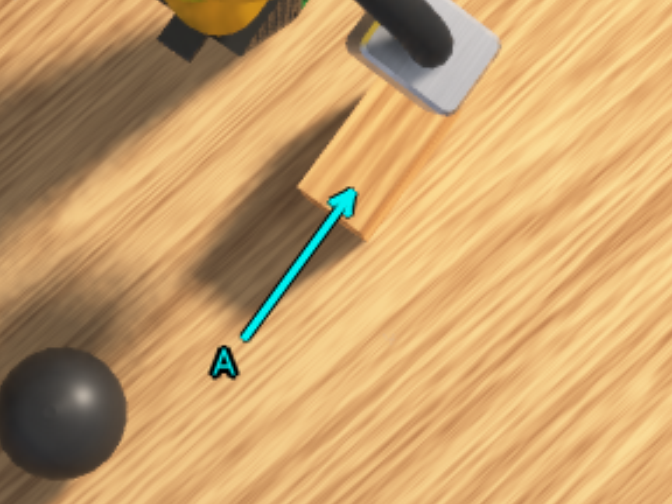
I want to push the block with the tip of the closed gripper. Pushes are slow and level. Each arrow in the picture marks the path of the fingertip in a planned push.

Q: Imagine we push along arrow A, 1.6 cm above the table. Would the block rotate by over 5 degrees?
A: No
